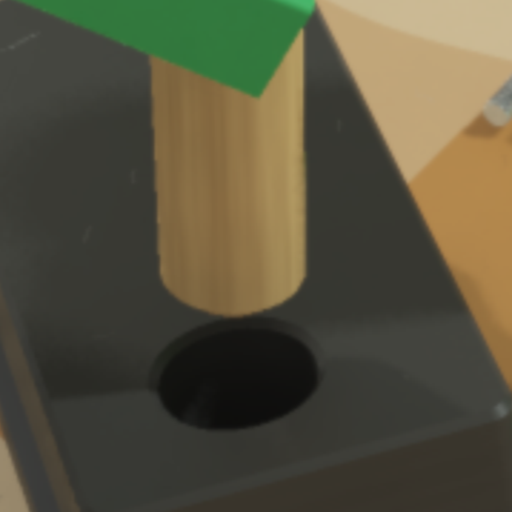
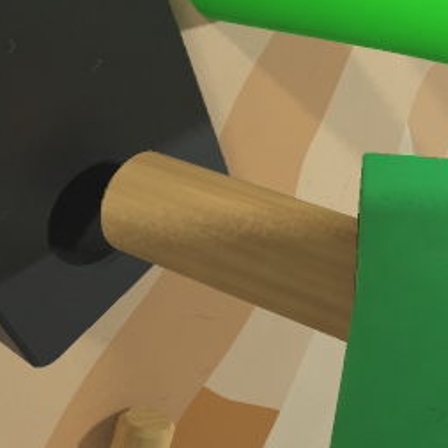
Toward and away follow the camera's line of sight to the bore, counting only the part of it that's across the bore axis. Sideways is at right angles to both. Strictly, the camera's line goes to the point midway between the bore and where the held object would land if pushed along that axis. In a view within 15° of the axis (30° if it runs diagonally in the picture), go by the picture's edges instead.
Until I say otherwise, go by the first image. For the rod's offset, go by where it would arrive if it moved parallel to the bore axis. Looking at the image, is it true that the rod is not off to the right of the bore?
No

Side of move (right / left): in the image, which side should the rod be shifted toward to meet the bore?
Left

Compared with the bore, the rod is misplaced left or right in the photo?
Right

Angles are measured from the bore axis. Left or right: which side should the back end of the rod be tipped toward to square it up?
Left

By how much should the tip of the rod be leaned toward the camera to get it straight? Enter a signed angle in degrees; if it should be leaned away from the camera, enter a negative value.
2°

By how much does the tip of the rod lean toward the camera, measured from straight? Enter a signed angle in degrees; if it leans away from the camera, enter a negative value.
-2°

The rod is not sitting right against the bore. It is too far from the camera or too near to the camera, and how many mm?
Too far from the camera, by 4.6 mm.

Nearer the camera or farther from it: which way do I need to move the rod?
Nearer the camera.
